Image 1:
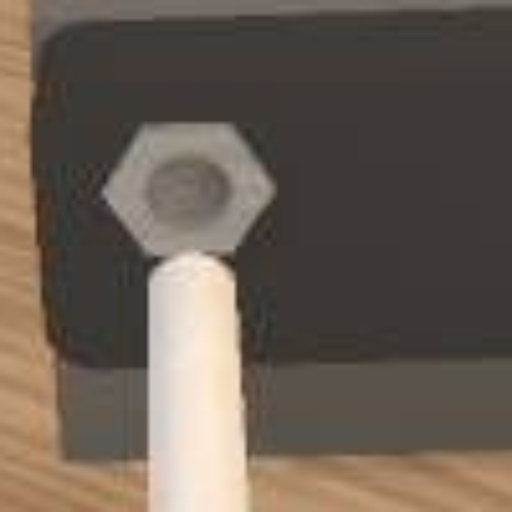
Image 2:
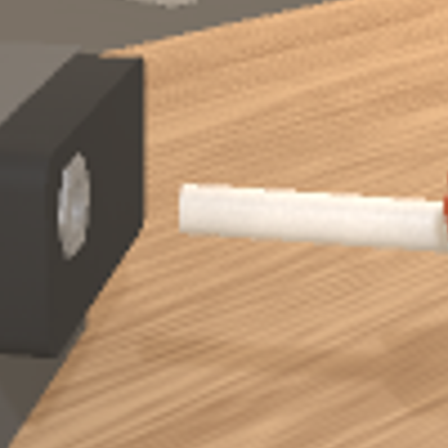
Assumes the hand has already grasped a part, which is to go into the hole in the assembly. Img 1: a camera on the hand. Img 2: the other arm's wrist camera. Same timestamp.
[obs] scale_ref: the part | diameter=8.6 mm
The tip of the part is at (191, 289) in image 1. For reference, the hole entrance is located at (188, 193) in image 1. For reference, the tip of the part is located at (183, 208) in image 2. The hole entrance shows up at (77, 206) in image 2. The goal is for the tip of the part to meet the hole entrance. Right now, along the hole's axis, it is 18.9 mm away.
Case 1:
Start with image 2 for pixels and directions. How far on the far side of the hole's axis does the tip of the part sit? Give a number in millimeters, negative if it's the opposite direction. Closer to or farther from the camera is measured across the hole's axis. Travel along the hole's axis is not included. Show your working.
Image 2: leading end at (183, 208), hole at (77, 206)
Image 1: leading end at (191, 289), hole at (188, 193)
Let g be the gap along the axis, d the offset away from image 2's camera, and s the offset downward in image 2
s ≈ -0.9 mm
In image 2 it looks 18.3 mm out along the axis: 0.97 g + 0.24 d = 18.3
In image 1 it looks 0.0 mm across the axis (right is positive): 0.95 d - 0.33 s = 0.0
Solving: g = 18.9 mm, d = -0.3 mm
Answer: -0.3
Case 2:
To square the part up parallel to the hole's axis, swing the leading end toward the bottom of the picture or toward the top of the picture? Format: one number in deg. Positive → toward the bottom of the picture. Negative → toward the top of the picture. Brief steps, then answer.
Leading end at (183, 208)
30 mm back along its center line: (355, 220)
If it were straight, that would be at (355, 220)
The difference has a component of 0.0 px toward the bottom of the picture
At about 5.84 px/mm, that's 0.0 / 5.84 = 0.0 mm
Its tail end leans asin(0.0 / 30) = 0° that way
Answer: 0
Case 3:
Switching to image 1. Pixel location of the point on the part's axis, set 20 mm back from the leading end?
(195, 418)
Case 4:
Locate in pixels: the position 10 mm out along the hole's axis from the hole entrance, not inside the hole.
(190, 246)
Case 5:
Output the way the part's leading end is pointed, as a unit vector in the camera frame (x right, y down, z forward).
[0.00, -0.54, 0.84]
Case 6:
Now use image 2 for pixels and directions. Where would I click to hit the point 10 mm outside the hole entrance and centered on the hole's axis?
(133, 210)
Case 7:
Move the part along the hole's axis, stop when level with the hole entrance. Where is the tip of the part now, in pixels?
(77, 201)
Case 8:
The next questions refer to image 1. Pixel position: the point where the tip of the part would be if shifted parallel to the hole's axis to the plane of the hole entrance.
(188, 186)
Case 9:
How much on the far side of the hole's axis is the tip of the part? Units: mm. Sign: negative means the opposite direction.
-0.9
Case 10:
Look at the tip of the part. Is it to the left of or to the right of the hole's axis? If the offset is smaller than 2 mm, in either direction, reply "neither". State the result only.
neither
